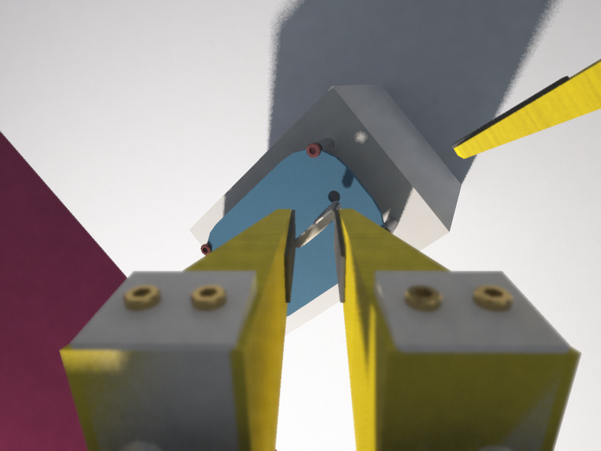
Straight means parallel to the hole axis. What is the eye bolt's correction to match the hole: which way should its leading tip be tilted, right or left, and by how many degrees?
Right, 4.9 degrees
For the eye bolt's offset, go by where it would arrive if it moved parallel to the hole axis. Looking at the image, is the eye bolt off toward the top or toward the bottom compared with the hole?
It's off toward the bottom of the image.
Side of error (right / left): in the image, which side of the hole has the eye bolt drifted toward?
Right
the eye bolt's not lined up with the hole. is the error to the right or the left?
to the right
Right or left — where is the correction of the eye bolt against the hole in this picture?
Left
